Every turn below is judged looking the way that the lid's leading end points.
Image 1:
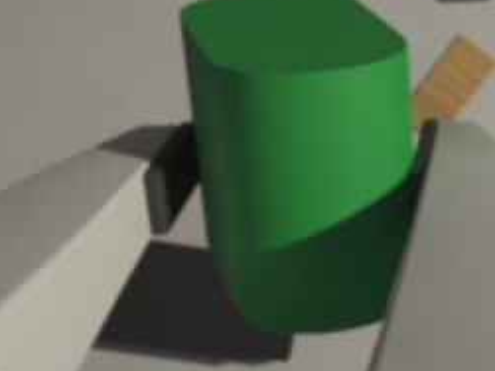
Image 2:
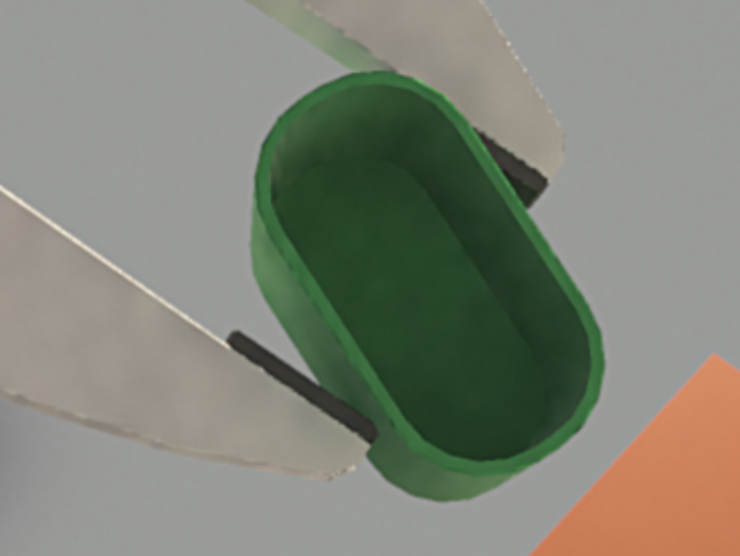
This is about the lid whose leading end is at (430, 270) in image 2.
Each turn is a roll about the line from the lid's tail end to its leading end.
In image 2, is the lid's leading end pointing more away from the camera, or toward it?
Toward

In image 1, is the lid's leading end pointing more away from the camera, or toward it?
Away

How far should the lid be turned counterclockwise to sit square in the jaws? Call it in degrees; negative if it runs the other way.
-23
